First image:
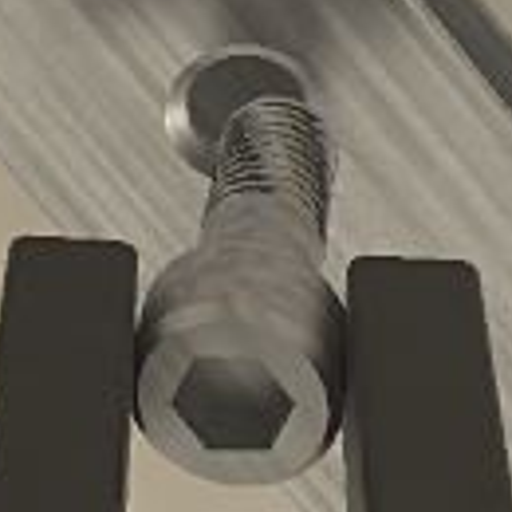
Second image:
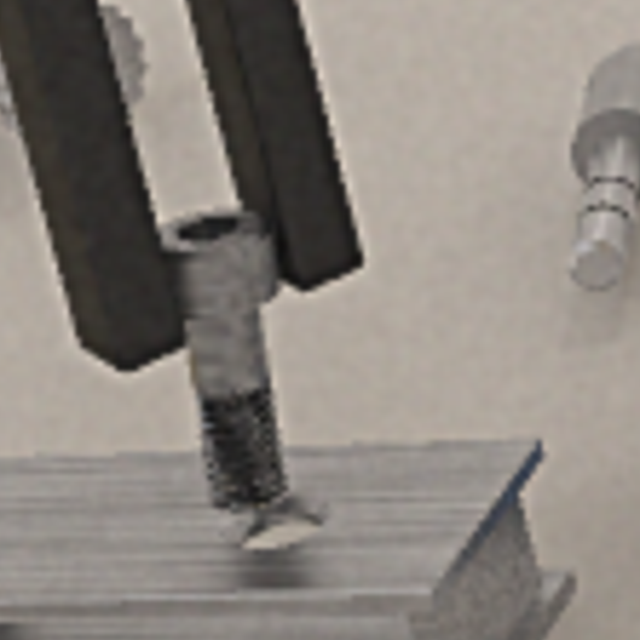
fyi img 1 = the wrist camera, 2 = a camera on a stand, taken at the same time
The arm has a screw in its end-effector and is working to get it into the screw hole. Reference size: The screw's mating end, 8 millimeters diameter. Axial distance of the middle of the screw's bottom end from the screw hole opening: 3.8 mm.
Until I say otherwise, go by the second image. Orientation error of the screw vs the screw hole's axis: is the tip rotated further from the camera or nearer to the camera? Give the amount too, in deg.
3 deg nearer

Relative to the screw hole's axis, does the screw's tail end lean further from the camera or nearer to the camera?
Further

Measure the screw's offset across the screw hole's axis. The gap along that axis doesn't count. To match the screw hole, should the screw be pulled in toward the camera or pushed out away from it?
Pushed out

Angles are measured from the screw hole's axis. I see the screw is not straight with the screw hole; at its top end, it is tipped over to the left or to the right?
It is tipped to the right.
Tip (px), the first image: (279, 145)
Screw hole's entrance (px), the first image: (245, 116)
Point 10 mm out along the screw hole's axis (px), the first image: (245, 195)
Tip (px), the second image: (249, 497)
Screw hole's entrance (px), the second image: (277, 522)
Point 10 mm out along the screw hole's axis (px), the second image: (253, 432)
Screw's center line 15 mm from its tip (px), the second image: (227, 356)
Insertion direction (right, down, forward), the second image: [0.22, 0.94, 0.25]
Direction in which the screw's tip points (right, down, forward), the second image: [0.13, 0.97, 0.20]
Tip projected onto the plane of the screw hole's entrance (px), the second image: (258, 531)
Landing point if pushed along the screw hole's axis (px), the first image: (278, 117)
